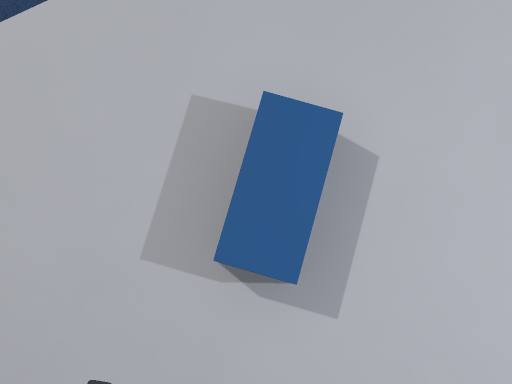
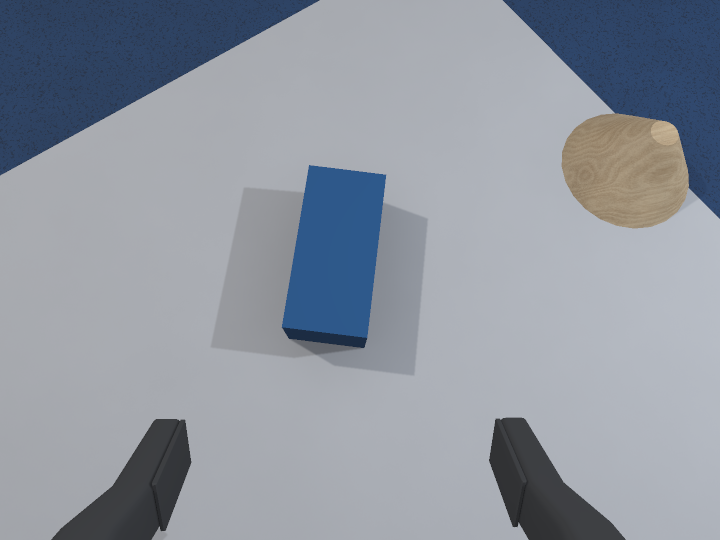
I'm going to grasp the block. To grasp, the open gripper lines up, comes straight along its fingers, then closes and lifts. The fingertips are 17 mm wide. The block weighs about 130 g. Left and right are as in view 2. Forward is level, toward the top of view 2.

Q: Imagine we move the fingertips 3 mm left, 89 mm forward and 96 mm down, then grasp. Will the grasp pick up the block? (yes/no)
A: yes
